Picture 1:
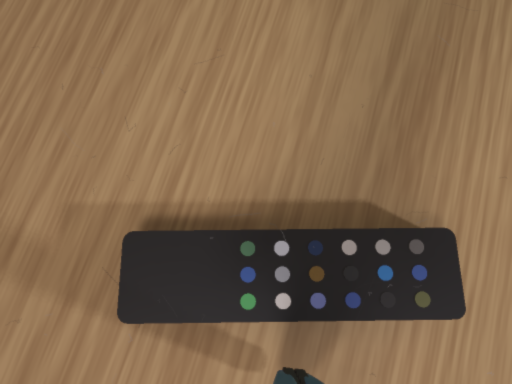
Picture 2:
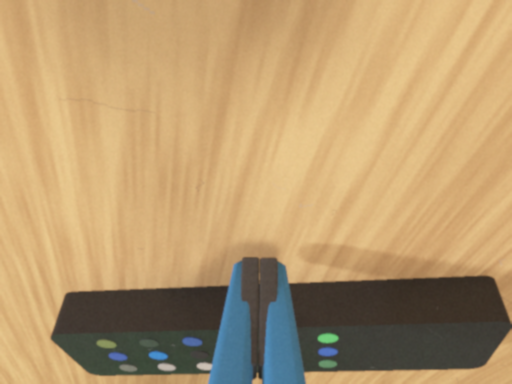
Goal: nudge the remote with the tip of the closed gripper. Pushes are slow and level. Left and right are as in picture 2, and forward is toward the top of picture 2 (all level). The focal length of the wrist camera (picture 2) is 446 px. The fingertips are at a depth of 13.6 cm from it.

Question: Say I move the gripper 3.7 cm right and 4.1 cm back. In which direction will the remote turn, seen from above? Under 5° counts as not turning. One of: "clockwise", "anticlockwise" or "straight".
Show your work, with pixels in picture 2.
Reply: The push goes from (259, 266) to (359, 326).
In picture 2, it goes mostly right.
The center of mass is at (273, 330).
The push's line passes above the center of mass.
Pushing right, above the center of mass, turns it clockwise.
Answer: clockwise

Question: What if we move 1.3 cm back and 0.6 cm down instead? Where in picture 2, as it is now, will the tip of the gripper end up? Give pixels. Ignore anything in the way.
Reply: (259, 270)

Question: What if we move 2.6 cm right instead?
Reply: (346, 267)
